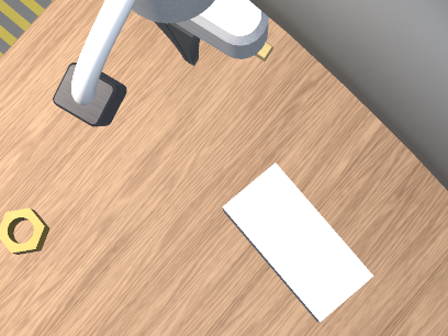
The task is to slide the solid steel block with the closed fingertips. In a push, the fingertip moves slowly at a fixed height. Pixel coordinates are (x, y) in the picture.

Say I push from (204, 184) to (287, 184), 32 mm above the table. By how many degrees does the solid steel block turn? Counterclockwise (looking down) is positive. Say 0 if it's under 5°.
-20

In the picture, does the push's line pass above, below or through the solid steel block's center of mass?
Above it

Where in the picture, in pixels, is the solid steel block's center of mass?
(296, 243)

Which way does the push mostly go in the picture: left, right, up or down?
right
